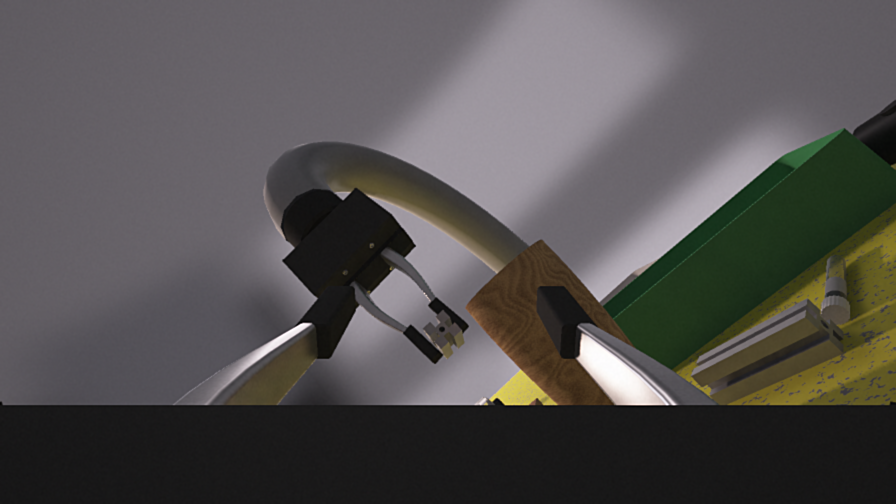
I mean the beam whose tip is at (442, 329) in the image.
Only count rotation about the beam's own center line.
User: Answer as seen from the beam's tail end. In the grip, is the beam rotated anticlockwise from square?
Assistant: yes
